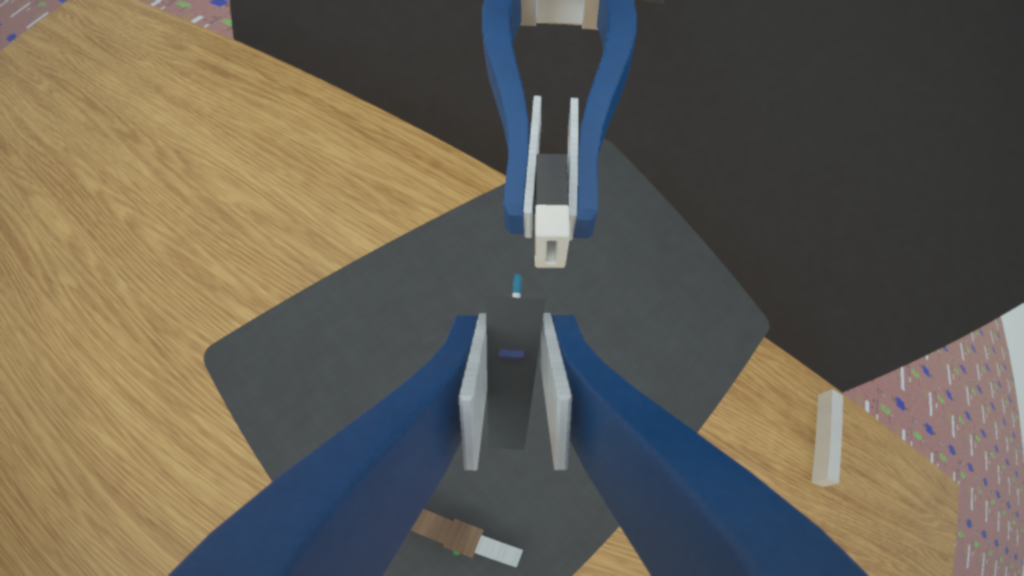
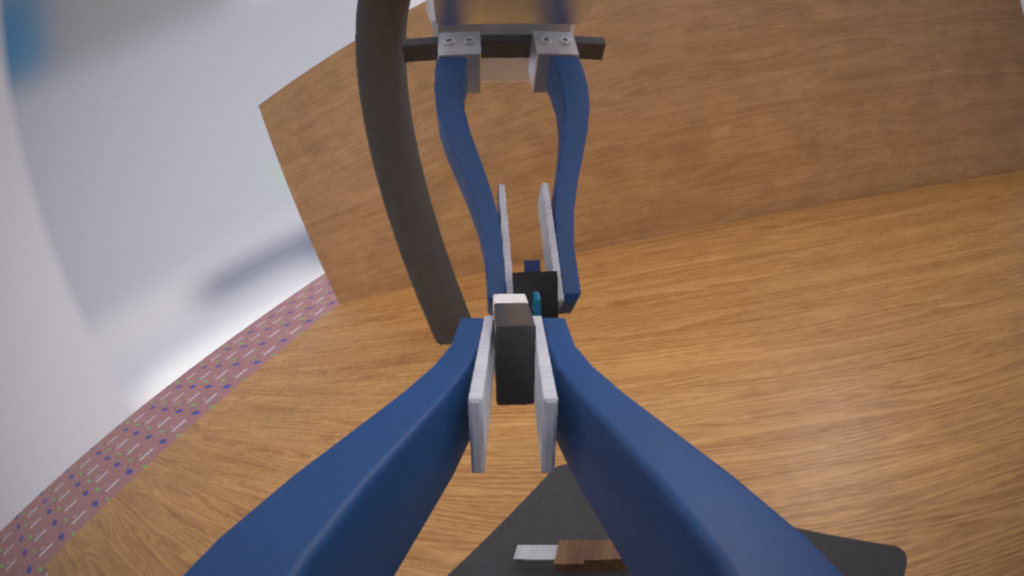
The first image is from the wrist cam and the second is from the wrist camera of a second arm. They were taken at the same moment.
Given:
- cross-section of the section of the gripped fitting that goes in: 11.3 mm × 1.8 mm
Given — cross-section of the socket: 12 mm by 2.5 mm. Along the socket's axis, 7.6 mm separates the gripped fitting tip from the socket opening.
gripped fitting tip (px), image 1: [517, 281]
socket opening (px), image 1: [551, 253]
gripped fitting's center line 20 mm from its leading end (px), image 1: [512, 365]
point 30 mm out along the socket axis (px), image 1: [551, 375]
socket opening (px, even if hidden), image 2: [509, 327]
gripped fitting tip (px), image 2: [538, 317]
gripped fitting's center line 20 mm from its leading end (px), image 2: [533, 303]
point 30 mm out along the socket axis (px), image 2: [504, 296]
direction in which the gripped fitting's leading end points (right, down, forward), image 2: [0.02, 0.14, -0.99]
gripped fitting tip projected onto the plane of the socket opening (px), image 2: [541, 326]
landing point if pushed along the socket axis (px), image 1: [518, 252]

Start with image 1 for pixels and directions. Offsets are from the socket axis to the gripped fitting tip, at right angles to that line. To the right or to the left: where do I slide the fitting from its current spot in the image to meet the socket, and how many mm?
To the right, 7.9 mm

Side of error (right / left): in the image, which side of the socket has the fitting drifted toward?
Left

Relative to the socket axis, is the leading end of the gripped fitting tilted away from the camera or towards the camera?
towards

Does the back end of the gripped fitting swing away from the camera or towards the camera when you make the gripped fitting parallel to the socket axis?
towards

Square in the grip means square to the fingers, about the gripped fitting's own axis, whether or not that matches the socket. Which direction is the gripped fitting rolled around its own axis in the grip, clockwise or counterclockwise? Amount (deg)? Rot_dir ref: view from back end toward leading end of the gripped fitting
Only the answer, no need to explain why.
0°

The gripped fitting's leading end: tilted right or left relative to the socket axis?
right

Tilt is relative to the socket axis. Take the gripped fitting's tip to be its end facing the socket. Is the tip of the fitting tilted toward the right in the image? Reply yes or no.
yes

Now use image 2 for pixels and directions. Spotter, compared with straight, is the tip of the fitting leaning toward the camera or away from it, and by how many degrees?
Toward the camera, 6°

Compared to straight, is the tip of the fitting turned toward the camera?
Yes
